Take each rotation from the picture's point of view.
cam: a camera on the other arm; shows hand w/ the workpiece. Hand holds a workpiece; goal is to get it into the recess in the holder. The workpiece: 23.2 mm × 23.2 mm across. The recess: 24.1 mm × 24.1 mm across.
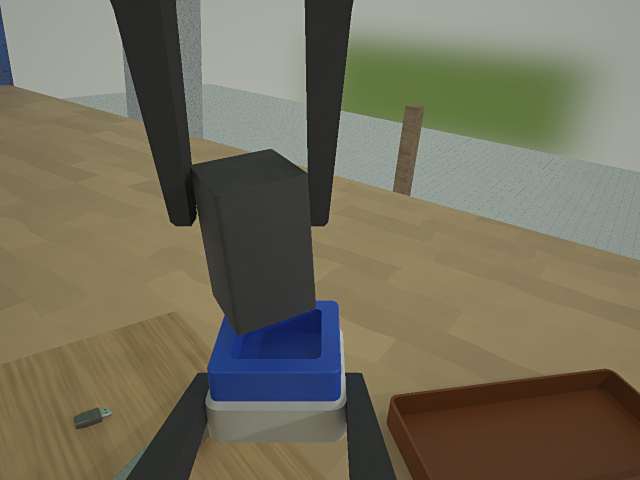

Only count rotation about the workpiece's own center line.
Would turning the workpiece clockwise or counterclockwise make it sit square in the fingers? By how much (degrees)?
clockwise, 28°
